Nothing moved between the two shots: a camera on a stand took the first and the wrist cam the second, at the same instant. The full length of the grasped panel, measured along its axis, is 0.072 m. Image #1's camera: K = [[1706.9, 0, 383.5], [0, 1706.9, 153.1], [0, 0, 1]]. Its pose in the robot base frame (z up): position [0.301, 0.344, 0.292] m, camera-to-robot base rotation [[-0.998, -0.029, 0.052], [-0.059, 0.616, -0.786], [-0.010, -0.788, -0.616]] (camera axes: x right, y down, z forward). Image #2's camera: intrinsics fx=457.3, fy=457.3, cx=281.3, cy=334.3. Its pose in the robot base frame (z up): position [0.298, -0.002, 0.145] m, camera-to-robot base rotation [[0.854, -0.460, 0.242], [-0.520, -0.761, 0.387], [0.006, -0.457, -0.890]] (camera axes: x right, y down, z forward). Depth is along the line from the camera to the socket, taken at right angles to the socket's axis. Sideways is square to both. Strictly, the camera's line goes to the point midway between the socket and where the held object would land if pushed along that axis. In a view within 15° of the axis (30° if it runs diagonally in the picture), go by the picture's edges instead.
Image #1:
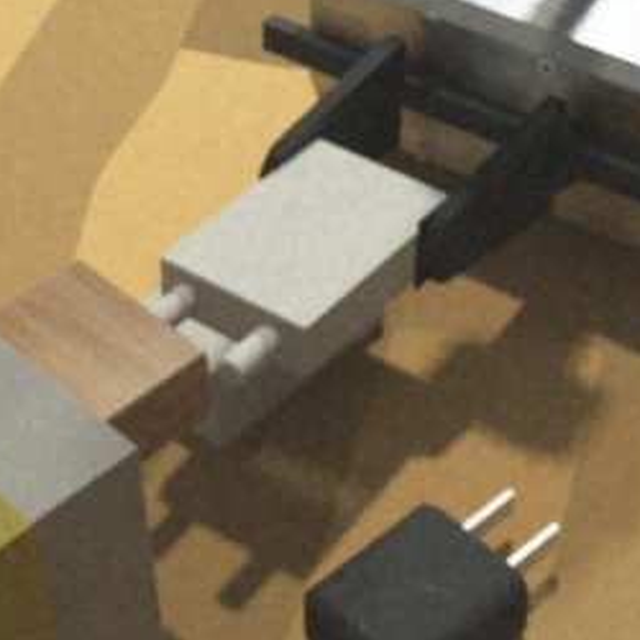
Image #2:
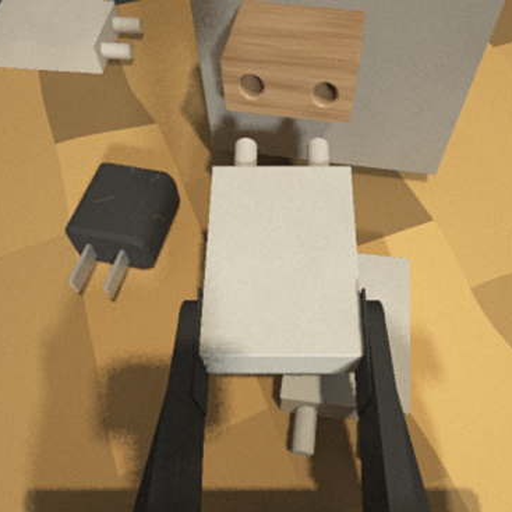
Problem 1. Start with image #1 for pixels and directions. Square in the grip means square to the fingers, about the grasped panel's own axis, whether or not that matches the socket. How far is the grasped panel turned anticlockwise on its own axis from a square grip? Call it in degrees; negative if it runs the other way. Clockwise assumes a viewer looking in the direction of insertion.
0
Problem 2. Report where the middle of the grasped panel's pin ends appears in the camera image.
[186, 352]
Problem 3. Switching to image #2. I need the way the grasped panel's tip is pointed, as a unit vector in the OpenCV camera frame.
[0.00, -0.92, 0.38]
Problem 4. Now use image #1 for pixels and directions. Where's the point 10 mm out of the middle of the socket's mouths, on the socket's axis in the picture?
[182, 309]
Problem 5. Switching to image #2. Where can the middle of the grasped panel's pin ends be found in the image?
[281, 145]
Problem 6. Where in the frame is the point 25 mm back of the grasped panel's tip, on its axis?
[281, 211]
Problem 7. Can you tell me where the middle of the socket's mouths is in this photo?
[288, 91]
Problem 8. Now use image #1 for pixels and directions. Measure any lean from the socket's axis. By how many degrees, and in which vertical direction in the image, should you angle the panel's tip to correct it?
4° up
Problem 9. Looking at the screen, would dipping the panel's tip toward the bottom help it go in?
No
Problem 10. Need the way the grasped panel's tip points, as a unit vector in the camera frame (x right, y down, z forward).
[-0.57, 0.45, -0.69]
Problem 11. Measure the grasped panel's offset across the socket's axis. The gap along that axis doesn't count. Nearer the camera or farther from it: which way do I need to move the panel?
Nearer the camera.
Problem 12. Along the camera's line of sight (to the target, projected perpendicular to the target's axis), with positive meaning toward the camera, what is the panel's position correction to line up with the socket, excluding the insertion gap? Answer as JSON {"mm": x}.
{"mm": 8.5}
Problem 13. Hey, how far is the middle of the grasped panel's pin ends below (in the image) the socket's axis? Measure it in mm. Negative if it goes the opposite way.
7.6
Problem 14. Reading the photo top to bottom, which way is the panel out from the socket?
Toward the bottom
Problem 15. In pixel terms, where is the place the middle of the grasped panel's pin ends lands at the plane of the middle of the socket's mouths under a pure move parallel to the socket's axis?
[150, 377]
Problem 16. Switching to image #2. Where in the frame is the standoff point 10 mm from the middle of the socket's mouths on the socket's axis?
[282, 113]
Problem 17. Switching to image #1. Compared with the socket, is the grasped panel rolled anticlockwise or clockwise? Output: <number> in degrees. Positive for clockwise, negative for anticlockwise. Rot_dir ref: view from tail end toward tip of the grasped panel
0
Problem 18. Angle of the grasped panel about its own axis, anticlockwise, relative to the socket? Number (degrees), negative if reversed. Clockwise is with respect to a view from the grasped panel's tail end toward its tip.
0
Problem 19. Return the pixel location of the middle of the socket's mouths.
[144, 335]
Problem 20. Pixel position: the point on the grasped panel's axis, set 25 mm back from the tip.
[261, 291]
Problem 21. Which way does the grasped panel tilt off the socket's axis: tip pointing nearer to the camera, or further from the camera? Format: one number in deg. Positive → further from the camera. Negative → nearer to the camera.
-9
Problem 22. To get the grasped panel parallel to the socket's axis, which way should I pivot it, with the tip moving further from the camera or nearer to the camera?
Further
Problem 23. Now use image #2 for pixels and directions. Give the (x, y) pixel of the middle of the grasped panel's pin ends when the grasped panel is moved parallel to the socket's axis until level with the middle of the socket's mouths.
[286, 124]
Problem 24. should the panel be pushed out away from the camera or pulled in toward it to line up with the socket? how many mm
pulled in toward the camera, 11.3 mm
